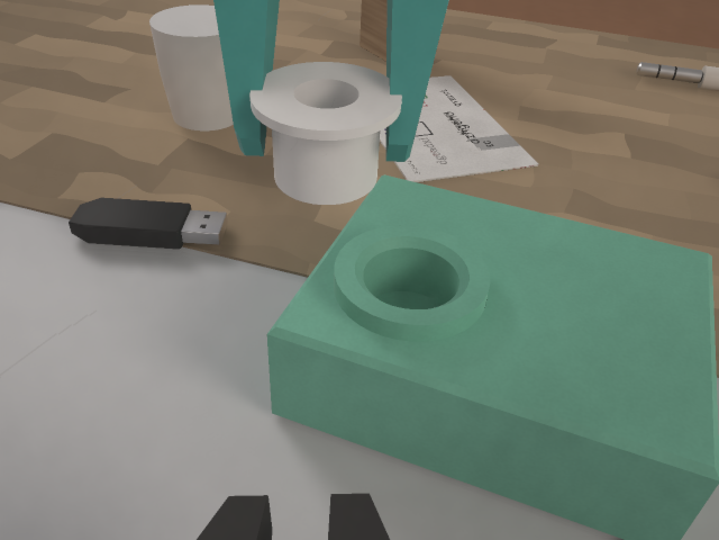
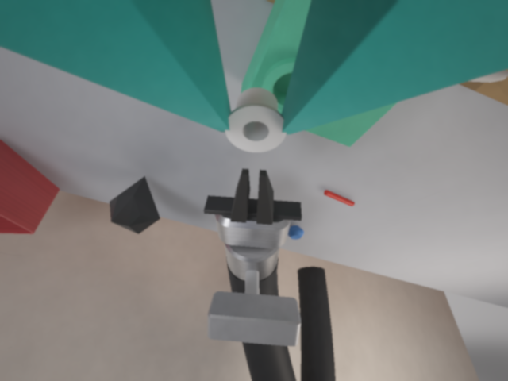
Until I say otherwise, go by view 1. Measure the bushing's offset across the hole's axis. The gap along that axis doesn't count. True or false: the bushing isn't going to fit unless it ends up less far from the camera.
True

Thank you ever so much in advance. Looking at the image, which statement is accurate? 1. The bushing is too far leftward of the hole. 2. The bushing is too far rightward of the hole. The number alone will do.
1
